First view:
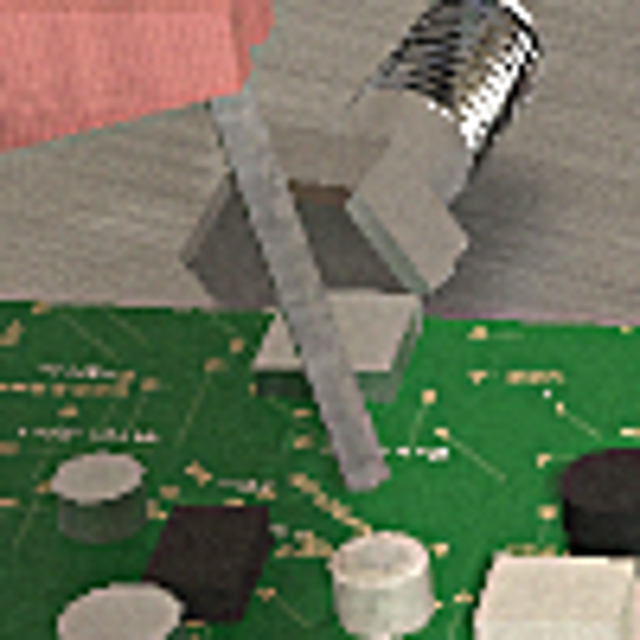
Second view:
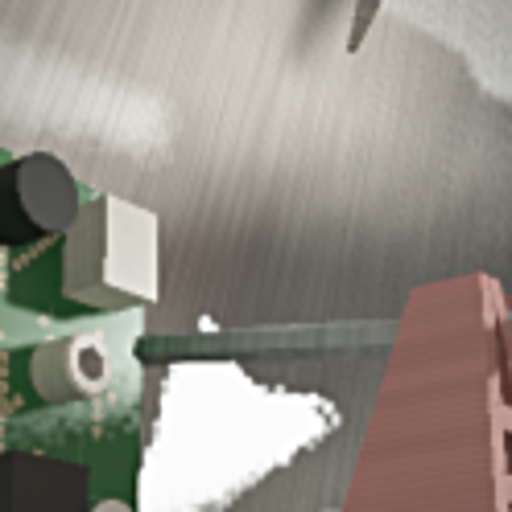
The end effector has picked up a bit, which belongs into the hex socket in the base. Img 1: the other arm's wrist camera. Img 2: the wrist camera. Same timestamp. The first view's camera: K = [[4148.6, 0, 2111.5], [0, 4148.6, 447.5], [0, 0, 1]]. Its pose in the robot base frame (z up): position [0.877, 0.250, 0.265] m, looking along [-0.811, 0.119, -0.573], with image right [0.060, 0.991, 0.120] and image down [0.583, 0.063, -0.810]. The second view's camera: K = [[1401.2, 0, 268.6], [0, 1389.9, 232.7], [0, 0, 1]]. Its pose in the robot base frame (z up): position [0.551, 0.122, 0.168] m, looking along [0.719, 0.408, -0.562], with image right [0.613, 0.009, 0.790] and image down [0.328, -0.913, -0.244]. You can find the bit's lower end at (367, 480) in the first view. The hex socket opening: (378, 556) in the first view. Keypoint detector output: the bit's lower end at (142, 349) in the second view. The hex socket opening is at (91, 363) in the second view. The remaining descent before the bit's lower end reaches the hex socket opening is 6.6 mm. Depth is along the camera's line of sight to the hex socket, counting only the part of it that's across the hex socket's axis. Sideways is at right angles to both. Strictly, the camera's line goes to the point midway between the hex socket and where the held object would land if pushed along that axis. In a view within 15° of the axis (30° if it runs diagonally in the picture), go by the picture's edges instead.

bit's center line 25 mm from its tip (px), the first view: (254, 164)
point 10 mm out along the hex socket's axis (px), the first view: (361, 440)
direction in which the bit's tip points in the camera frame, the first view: [0.07, 0.83, 0.55]
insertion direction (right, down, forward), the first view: [-0.12, 0.81, 0.57]
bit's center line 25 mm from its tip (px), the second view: (358, 339)
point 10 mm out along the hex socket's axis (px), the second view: (171, 342)
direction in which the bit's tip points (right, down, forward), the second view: [-0.75, 0.09, 0.66]
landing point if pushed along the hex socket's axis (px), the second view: (90, 363)
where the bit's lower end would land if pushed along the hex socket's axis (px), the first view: (378, 556)

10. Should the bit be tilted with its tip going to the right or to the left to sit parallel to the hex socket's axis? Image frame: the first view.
left

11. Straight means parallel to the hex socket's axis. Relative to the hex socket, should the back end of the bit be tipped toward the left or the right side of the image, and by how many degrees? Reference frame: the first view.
Toward the right side, 9 degrees

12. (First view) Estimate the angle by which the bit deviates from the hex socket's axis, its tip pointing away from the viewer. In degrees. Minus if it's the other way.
-6

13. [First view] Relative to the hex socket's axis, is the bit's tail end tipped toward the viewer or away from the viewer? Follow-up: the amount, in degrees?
away, 6°

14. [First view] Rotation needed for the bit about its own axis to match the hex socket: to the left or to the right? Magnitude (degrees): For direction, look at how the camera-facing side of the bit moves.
Hard to tell from this view: probably between 22° left and 19° right. I'd look again from closer, or from another side.

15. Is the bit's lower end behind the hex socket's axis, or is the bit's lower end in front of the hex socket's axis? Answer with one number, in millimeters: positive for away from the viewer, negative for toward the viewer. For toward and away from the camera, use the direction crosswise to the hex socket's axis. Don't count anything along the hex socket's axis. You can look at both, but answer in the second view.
0.0
